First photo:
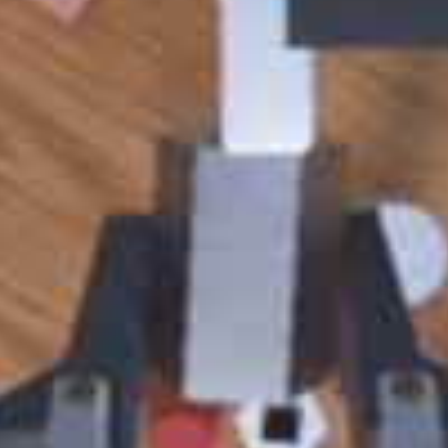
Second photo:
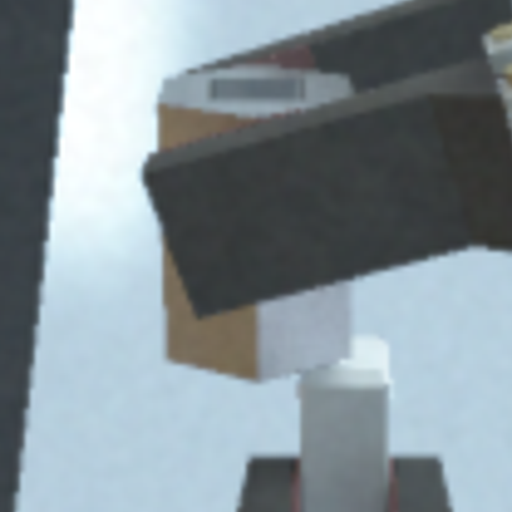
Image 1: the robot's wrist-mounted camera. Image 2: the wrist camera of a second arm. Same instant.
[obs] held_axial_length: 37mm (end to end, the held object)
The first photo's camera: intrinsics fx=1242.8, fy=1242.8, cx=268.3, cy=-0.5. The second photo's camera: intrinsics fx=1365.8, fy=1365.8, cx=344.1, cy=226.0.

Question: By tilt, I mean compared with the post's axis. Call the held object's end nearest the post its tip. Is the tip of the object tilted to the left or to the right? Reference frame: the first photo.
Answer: The tip is tilted to the right.

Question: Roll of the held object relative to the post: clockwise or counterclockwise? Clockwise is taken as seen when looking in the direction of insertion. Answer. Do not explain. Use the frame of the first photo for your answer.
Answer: counterclockwise

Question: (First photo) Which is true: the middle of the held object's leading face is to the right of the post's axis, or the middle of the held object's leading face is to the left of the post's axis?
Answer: left

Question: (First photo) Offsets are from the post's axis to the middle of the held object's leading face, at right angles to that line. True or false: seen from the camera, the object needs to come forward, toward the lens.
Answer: True

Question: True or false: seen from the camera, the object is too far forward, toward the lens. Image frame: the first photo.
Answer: False
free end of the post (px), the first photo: (266, 145)
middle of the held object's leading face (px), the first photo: (252, 136)
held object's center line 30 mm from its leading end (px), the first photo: (241, 328)
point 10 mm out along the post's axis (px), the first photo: (267, 214)
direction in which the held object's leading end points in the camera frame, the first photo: [0.06, -1.00, -0.07]
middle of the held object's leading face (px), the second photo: (259, 339)
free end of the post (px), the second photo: (344, 352)
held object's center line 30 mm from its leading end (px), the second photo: (256, 136)
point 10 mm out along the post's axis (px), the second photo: (344, 288)
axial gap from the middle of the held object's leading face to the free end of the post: 1.0 mm
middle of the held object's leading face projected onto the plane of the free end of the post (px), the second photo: (259, 345)
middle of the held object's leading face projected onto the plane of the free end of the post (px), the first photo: (252, 130)
